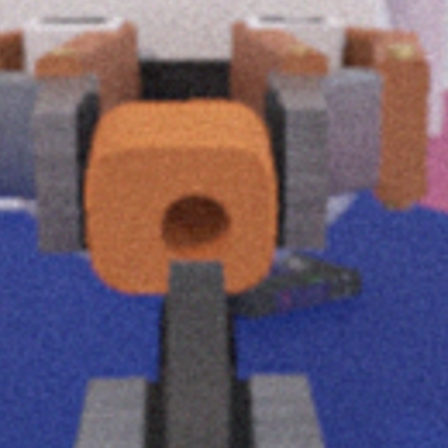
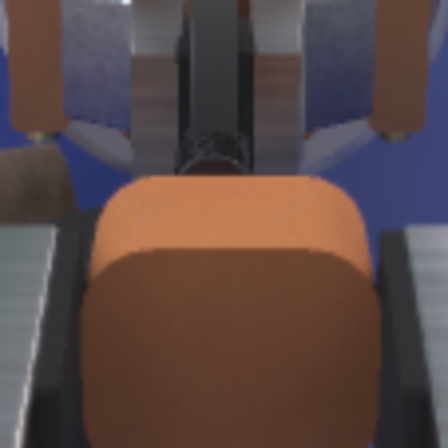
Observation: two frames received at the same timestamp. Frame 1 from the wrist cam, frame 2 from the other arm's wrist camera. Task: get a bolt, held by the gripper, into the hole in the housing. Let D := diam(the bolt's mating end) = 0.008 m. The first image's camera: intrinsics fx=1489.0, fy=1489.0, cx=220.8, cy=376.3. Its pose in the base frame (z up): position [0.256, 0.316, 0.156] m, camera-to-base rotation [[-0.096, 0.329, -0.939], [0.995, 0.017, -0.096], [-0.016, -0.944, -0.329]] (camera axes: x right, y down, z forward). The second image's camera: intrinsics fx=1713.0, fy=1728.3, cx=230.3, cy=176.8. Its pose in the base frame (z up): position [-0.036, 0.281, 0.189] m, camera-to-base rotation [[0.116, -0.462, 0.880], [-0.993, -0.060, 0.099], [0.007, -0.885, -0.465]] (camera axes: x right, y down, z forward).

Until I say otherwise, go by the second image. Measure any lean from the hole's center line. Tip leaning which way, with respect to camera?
Toward the camera.

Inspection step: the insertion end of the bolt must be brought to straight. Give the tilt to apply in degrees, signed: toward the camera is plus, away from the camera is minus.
-5°
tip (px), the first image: [196, 309]
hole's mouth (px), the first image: [195, 227]
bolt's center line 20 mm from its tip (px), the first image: [198, 415]
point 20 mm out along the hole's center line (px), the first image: [196, 296]
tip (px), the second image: [213, 194]
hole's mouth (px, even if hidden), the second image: [210, 292]
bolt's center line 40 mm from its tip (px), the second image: [216, 104]
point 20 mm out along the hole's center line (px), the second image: [212, 206]
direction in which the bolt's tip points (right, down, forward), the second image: [0.00, 0.25, -0.97]
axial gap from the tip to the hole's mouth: 23.2 mm
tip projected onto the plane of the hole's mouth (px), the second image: [210, 292]
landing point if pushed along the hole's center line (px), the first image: [195, 227]

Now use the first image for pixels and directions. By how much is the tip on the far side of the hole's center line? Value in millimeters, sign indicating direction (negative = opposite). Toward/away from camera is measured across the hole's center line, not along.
0.0
